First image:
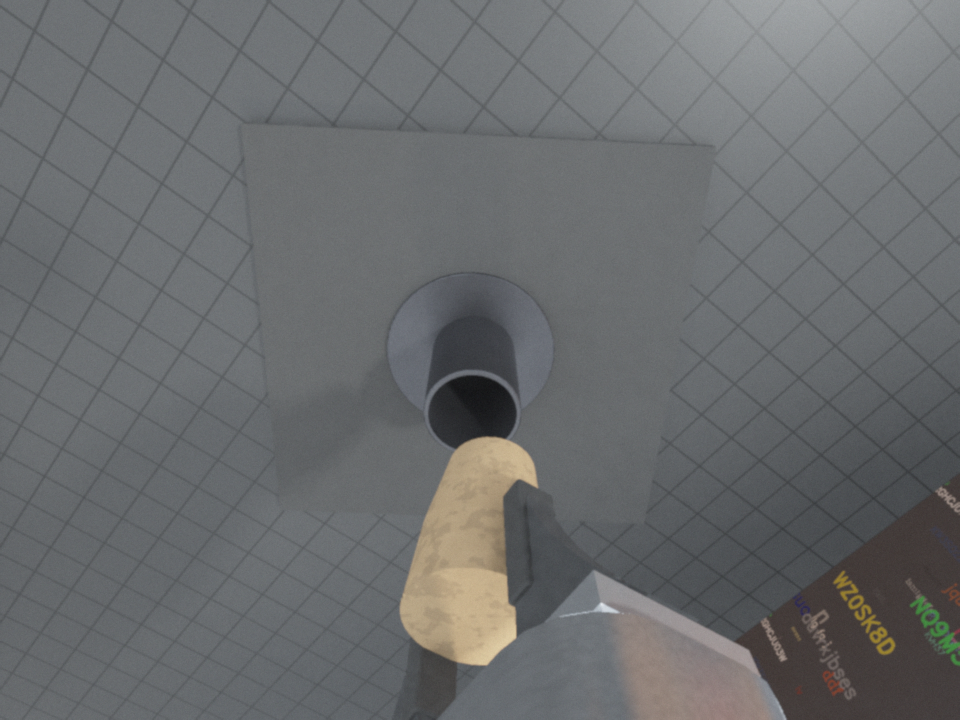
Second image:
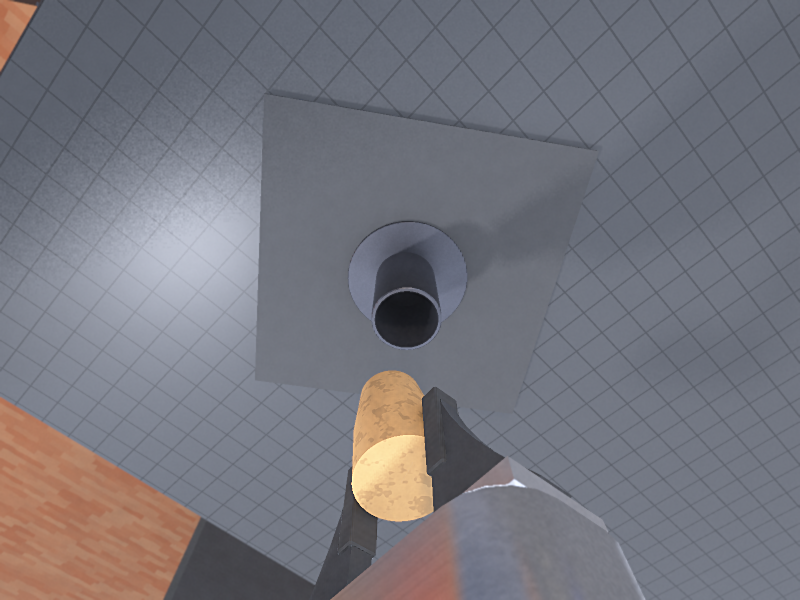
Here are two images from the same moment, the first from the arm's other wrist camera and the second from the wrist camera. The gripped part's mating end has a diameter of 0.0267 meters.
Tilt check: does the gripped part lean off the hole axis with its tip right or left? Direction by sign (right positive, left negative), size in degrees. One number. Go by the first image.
6

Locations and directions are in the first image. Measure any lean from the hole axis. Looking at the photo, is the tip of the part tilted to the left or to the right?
To the right.

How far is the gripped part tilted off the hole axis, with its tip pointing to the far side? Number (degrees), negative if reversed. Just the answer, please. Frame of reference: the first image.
-6

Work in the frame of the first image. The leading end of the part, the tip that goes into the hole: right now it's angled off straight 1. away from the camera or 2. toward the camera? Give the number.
2

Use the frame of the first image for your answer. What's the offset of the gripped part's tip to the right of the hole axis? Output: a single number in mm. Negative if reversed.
5.2

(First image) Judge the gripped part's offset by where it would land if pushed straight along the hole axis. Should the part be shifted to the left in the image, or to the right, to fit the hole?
It should be shifted to the left.

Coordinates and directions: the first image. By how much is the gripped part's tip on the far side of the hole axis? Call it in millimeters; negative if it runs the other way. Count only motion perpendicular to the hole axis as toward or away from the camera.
-8.8

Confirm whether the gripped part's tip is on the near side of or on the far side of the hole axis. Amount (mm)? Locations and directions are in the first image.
near side, 8.8 mm

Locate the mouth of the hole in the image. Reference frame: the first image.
(472, 414)

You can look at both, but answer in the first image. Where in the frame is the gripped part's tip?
(491, 471)

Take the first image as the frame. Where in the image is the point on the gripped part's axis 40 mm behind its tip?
(474, 610)

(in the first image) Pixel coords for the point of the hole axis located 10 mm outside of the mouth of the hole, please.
(472, 431)

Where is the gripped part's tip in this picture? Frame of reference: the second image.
(390, 397)

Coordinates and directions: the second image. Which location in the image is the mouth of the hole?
(406, 320)

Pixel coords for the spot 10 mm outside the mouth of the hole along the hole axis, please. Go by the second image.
(406, 331)

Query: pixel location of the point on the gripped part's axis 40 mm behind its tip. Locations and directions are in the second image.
(403, 474)

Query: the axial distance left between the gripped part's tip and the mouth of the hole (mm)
42.7 mm

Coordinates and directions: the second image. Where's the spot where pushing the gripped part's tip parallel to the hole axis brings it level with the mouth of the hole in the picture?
(392, 336)

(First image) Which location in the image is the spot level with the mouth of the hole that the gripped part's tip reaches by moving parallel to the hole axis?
(489, 389)

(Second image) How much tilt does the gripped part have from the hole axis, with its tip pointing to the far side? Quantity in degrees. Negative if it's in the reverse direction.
6

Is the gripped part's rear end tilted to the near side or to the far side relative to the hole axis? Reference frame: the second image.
near side

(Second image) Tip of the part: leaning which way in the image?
Left
